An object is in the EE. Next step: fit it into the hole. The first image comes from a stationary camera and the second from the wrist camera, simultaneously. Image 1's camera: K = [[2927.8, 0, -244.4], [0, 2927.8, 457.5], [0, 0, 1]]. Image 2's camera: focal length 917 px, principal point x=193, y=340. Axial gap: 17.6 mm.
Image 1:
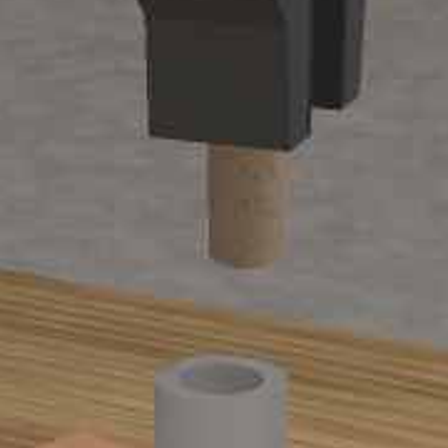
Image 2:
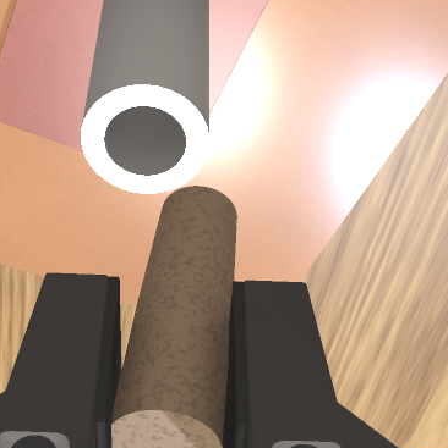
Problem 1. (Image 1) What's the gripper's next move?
Swing the object's rear end 6.0° farther from the camera, pivoting on its tip. Move the object 3 mm left and 8 mm closer to the camera. Then push it straight in.
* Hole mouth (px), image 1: x=221, y=378
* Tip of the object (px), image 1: x=245, y=253
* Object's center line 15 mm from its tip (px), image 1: x=248, y=163
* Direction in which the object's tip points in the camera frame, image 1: [0.04, 0.88, 0.48]
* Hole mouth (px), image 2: x=145, y=141
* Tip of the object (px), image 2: x=199, y=215
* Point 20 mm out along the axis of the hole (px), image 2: x=138, y=222
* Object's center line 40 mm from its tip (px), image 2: x=164, y=443
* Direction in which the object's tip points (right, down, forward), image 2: [0.11, -0.75, 0.65]
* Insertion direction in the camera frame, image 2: [0.01, -0.72, 0.69]
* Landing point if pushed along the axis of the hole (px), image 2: x=200, y=145
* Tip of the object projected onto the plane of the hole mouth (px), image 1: x=242, y=360
